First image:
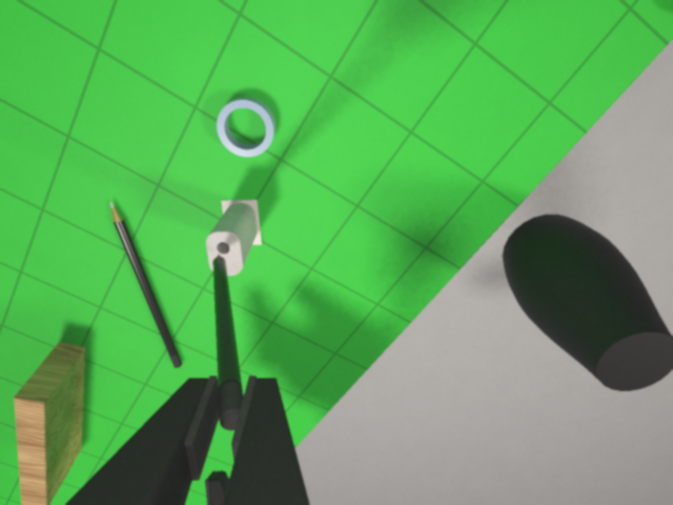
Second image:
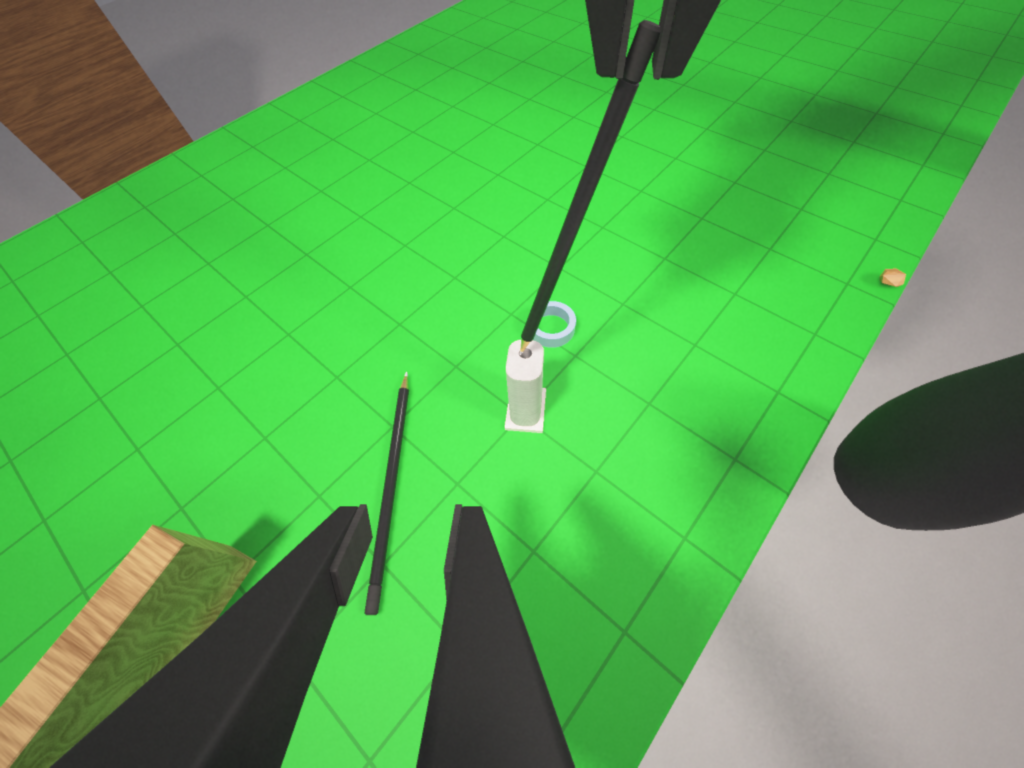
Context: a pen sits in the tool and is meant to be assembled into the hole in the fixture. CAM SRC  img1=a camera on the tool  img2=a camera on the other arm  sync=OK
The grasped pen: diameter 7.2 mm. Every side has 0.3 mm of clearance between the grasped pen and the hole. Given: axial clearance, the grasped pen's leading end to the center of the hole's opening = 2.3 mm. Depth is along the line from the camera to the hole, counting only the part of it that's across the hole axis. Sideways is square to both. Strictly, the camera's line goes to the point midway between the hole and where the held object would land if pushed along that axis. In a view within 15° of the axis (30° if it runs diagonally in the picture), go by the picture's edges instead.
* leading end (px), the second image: [520, 354]
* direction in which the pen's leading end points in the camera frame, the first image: [-0.27, -0.30, 0.91]
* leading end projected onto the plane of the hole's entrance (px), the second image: [520, 357]
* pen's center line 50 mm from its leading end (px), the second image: [547, 285]
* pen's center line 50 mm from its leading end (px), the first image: [221, 286]
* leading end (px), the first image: [218, 254]
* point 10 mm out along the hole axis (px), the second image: [525, 341]
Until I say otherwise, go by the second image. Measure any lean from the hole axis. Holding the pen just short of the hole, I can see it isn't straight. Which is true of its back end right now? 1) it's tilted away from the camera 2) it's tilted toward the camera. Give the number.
1
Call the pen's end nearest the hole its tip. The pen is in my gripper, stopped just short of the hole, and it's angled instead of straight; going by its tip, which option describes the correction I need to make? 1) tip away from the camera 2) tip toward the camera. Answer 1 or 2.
1
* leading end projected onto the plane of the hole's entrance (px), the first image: [219, 253]
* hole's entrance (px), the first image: [223, 248]
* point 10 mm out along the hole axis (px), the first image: [219, 255]
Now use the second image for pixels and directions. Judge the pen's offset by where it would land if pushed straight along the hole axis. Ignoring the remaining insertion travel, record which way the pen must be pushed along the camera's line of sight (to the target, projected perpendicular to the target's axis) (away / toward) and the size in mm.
Away, 2.7 mm
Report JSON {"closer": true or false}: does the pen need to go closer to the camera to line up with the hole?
{"closer": false}
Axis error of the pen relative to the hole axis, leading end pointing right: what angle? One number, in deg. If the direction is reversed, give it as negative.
-17
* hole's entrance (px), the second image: [525, 353]
